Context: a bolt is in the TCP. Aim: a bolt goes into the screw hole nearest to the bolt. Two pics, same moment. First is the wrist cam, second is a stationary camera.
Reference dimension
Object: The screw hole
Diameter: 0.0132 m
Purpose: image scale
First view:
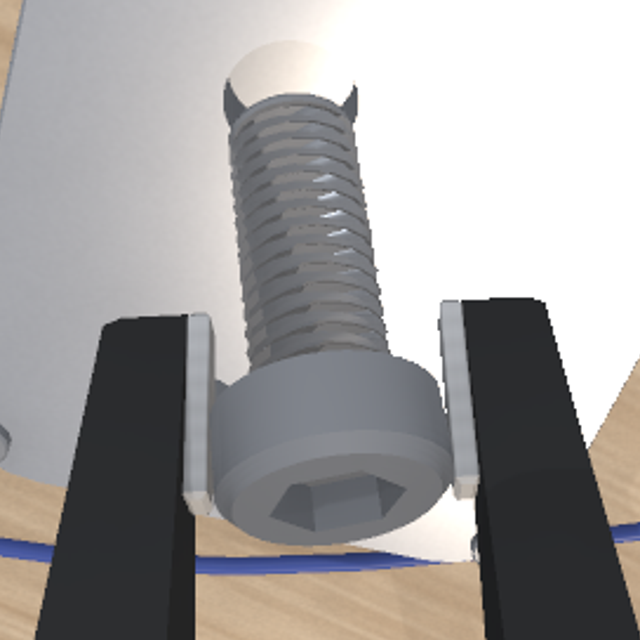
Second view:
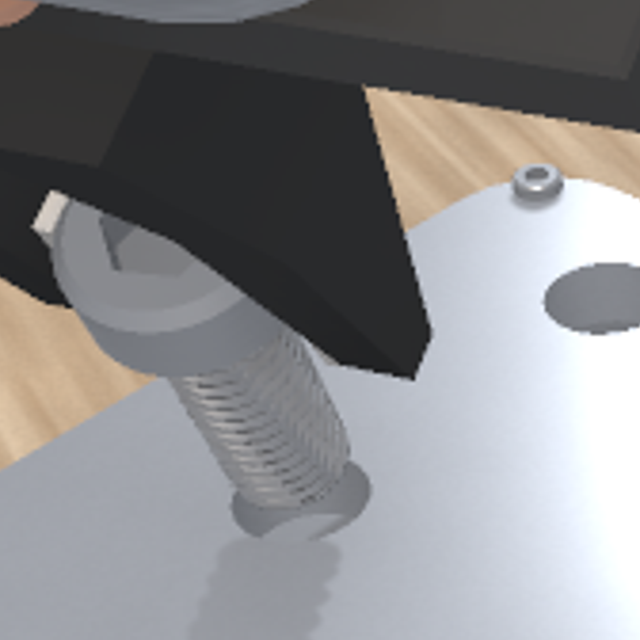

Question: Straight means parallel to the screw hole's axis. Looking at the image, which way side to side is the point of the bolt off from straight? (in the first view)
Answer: Left
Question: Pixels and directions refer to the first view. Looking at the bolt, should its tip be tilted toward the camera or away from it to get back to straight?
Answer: away
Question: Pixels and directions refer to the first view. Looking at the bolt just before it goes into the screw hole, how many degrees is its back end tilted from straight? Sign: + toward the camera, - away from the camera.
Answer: -20°
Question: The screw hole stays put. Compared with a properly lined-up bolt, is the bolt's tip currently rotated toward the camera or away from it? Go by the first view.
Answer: The tip is rotated 20° toward the camera.
